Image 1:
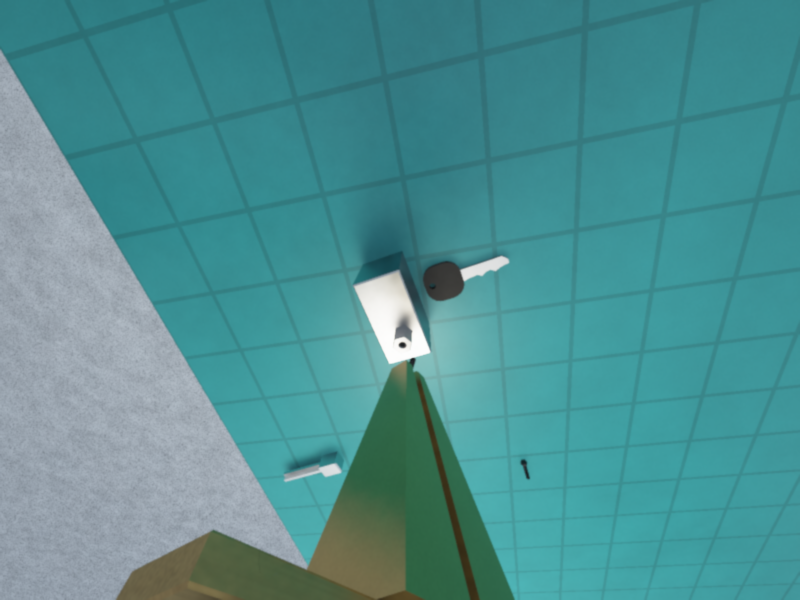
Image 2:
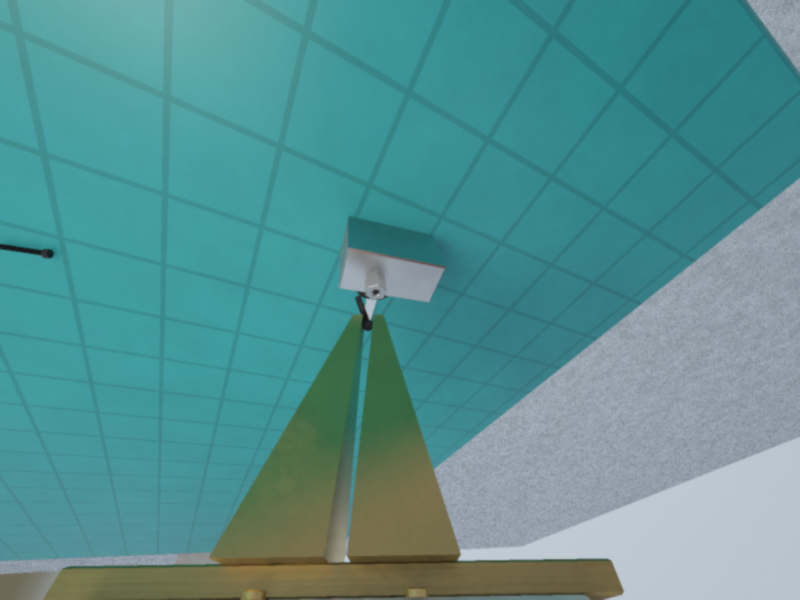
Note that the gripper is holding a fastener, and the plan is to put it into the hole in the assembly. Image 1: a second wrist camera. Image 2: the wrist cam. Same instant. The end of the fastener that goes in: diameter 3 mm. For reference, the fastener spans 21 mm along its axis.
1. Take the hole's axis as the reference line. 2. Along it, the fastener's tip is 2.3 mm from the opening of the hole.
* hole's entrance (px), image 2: [376, 292]
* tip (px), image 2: [357, 297]
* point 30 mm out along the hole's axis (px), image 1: [399, 385]
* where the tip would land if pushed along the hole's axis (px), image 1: [413, 356]
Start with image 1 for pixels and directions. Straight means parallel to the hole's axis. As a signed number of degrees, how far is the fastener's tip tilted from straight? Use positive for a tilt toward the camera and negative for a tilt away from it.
-10°
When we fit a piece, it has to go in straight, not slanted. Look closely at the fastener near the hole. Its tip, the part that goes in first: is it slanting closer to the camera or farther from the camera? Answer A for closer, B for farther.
B
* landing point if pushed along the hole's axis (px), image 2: [357, 294]
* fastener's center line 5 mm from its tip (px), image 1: [411, 363]
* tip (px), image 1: [413, 359]
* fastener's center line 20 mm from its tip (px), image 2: [368, 326]
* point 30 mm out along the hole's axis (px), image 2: [380, 338]
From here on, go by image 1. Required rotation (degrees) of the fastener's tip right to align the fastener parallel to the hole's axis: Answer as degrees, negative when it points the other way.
-8
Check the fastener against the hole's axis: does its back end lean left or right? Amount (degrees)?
left, 8 deg
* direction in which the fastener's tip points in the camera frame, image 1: [0.18, -0.25, 0.95]
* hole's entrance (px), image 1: [402, 345]
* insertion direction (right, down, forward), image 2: [-0.12, -0.66, 0.74]
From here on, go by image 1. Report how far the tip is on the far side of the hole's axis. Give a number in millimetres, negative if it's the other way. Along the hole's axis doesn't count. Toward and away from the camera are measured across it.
7
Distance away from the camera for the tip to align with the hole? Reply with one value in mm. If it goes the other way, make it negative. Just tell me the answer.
-7
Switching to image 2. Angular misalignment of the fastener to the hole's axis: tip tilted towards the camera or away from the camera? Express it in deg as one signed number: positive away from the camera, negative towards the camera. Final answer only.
0
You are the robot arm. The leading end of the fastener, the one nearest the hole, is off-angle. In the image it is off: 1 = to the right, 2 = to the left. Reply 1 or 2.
2
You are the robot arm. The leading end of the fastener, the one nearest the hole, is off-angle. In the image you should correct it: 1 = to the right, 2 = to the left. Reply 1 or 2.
1
